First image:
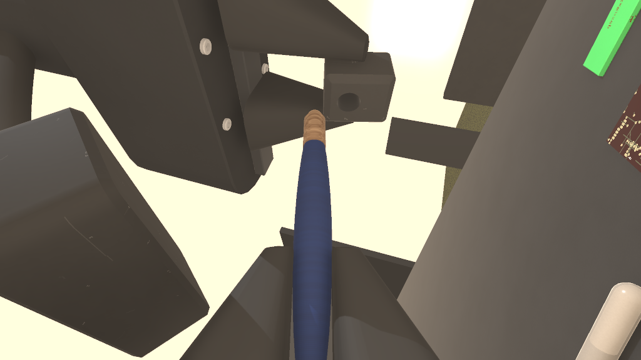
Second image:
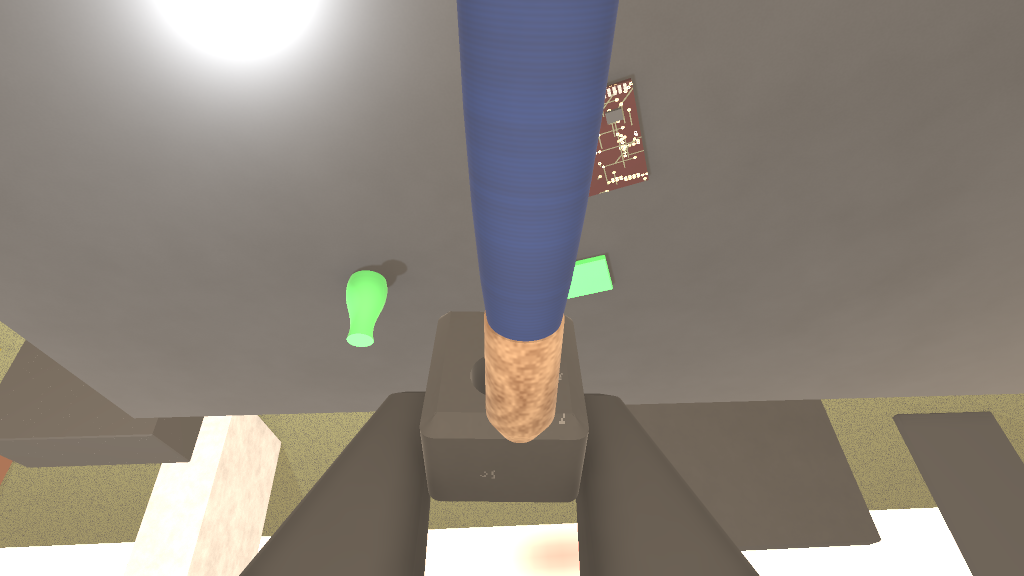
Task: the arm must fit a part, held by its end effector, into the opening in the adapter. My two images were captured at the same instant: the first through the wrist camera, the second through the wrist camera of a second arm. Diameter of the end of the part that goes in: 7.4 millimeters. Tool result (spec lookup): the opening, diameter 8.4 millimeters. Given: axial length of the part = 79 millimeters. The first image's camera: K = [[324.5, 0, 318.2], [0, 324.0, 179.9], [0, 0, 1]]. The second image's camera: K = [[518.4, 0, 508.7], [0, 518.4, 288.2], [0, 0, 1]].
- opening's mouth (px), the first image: x=348, y=102
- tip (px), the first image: x=314, y=114
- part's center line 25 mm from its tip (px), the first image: x=313, y=169
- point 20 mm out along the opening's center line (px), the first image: x=352, y=143
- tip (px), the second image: x=519, y=426
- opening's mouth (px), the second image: x=501, y=374
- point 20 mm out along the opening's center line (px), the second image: x=502, y=246
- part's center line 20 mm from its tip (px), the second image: x=525, y=278
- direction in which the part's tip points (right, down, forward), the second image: [-0.01, 0.80, 0.59]
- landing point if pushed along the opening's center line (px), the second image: x=518, y=450
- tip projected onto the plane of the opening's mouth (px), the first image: x=314, y=106
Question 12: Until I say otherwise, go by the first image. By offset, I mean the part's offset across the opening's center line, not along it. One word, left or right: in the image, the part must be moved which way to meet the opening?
right
